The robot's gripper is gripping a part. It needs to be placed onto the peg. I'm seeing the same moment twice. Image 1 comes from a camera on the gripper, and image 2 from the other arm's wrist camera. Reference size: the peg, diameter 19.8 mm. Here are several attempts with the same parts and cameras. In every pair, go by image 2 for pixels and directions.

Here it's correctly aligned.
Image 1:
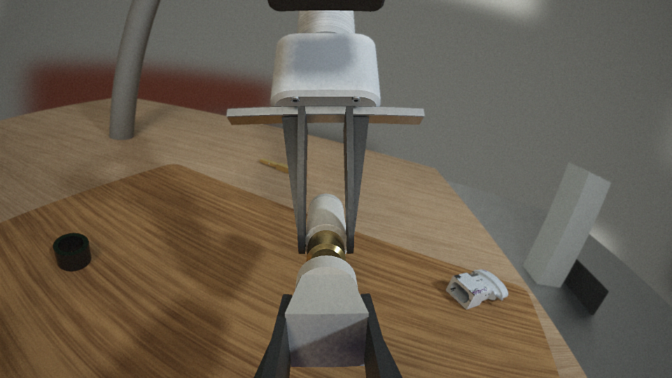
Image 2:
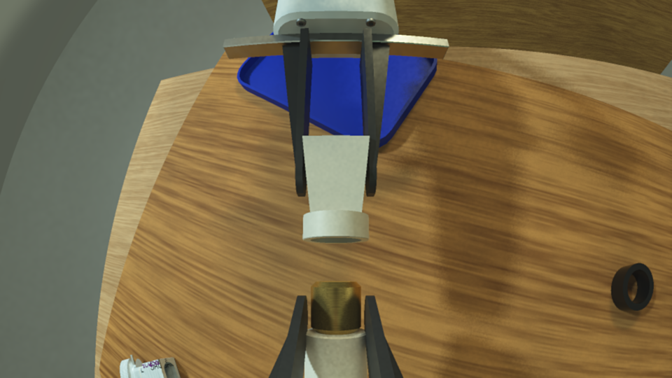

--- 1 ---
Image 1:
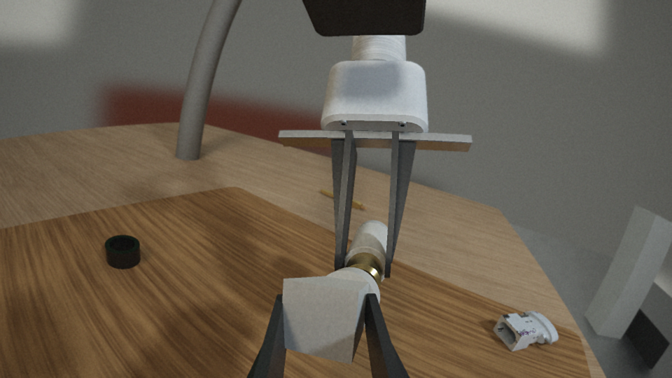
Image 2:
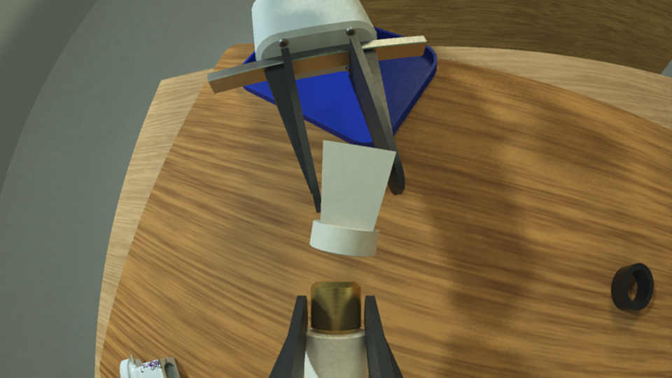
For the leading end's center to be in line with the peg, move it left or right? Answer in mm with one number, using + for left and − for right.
2.6

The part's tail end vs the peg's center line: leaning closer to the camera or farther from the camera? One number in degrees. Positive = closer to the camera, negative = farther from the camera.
14

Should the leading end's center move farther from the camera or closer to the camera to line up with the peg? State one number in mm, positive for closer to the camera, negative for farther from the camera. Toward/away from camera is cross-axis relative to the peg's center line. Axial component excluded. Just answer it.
0.0
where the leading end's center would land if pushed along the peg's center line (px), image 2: (342, 281)

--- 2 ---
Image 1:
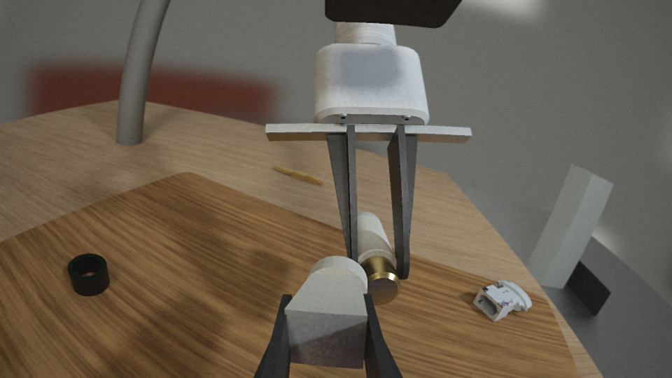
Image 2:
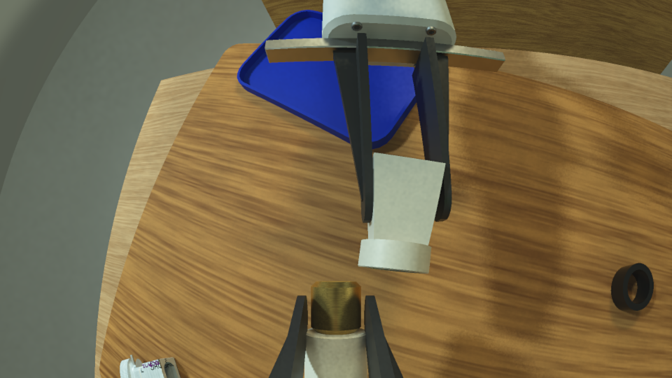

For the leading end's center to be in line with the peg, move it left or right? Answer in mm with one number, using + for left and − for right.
21.8

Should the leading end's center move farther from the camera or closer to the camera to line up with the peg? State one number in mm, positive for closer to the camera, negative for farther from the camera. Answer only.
-7.2
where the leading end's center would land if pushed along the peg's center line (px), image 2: (393, 281)

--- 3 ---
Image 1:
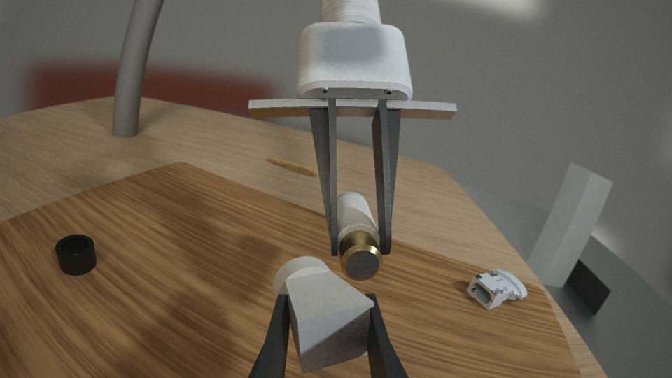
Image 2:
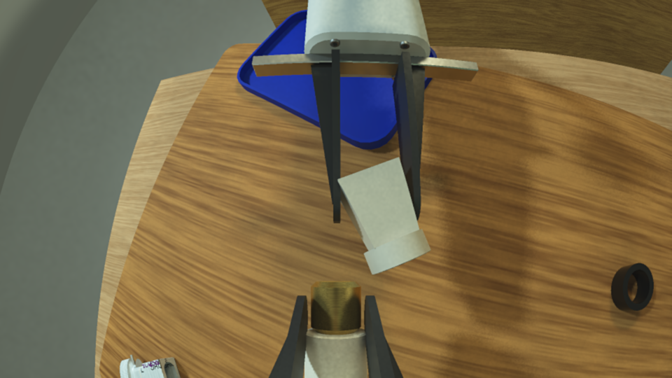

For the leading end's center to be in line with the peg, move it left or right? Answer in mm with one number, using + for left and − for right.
26.6

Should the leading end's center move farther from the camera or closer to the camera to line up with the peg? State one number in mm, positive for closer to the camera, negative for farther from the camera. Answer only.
7.2
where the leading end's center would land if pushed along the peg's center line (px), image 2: (402, 279)

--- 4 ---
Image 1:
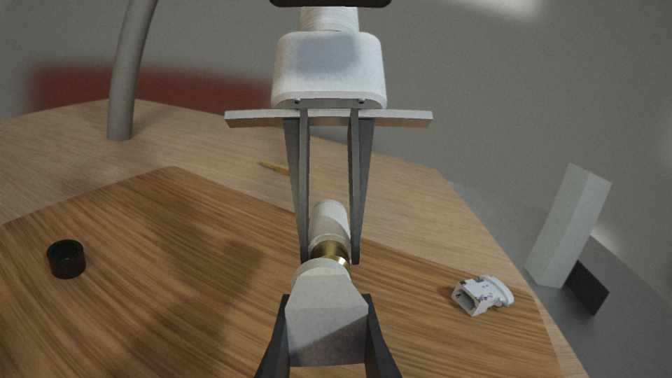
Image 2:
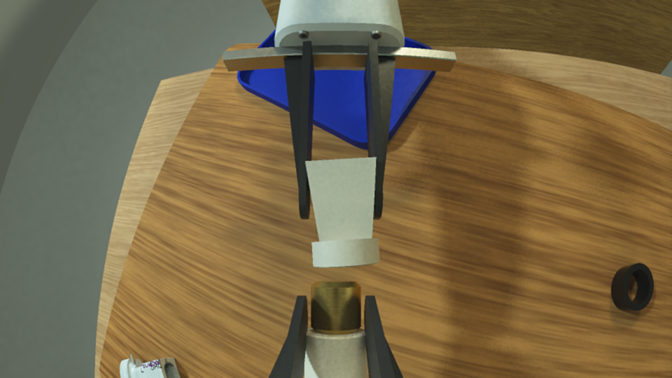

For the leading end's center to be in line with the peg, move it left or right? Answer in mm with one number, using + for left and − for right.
4.2

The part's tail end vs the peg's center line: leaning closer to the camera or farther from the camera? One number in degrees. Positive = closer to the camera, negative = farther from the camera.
5

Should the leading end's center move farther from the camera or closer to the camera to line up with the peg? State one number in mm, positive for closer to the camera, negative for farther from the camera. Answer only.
0.6
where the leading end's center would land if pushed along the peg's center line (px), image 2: (346, 281)
